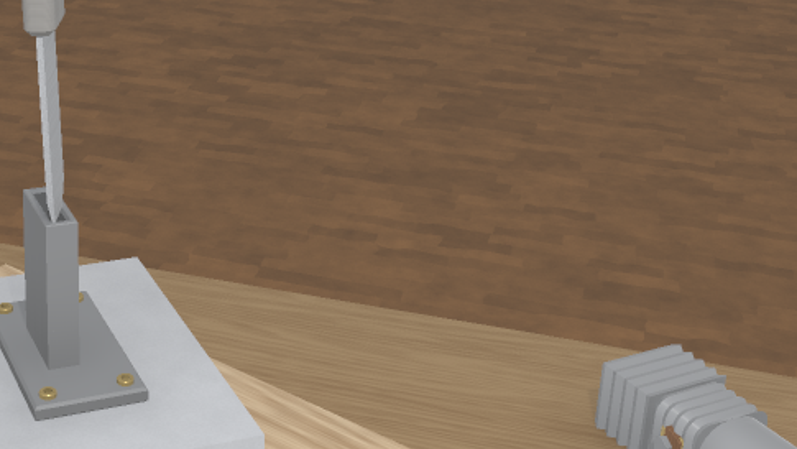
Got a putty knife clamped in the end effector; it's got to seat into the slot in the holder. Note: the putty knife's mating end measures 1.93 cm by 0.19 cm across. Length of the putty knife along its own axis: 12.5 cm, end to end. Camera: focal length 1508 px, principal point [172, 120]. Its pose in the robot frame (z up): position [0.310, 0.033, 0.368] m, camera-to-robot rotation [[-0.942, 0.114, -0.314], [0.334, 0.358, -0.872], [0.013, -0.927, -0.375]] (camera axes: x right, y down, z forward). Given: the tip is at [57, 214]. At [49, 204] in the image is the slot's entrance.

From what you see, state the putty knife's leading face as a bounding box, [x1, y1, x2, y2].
[52, 206, 62, 223]
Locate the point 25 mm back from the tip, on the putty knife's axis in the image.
[52, 136]
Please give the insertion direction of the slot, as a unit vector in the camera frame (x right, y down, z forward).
[-0.01, 0.93, 0.37]
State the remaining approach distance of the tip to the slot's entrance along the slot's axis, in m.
0.0003 m
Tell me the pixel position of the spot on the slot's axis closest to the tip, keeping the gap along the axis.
[49, 204]
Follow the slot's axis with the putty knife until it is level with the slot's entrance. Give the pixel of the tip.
[57, 215]
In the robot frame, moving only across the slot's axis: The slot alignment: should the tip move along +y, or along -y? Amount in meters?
-y, 0.0078 m
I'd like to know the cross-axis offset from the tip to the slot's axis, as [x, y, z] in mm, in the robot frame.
[0.2, -7.8, 0.0]
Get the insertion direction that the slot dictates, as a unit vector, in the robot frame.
[0.00, 0.00, -1.00]
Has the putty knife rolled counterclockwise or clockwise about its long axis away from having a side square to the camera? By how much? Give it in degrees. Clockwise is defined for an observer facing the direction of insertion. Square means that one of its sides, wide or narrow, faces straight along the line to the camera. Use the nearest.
clockwise, 11°
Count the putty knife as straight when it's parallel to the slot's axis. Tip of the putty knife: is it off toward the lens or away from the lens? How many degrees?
Toward the lens, 2°
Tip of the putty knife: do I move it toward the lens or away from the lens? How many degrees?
Away from the lens, 2°
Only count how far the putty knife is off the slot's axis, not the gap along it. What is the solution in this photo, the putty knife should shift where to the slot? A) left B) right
A
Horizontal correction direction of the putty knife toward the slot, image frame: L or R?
L
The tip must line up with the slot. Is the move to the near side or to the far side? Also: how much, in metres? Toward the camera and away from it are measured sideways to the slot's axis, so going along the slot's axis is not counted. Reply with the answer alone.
far side, 0.0075 m
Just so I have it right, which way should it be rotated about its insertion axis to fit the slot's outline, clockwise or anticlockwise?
Anticlockwise
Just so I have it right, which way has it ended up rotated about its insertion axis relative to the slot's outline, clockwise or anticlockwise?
Clockwise
